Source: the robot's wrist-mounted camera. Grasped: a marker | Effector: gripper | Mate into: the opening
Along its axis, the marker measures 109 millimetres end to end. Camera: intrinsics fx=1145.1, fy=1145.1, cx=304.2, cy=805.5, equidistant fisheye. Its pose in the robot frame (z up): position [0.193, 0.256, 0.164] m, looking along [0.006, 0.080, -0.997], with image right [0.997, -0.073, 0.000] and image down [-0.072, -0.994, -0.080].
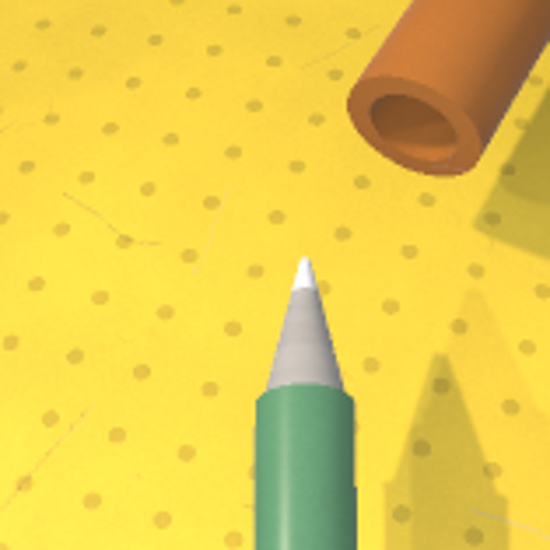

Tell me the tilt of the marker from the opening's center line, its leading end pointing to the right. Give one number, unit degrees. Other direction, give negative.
-25
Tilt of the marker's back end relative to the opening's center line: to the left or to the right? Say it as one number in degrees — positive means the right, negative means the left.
25
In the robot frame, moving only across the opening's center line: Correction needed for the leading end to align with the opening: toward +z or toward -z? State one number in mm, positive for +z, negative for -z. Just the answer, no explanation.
5
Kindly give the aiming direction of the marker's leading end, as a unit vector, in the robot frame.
[0.07, 1.00, 0.00]
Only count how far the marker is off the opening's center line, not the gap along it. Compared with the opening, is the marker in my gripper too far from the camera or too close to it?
It's too far from the camera.
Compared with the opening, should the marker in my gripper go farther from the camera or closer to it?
It should go closer to the camera.
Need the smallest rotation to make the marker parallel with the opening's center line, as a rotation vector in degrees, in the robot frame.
[0, 0, -26]
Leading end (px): (305, 260)
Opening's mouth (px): (413, 128)
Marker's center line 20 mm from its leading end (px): (305, 383)
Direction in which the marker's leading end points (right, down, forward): [0.00, -1.00, 0.08]
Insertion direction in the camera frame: [0.44, -0.89, 0.07]
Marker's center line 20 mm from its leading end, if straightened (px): (240, 370)
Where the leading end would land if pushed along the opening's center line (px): (382, 136)
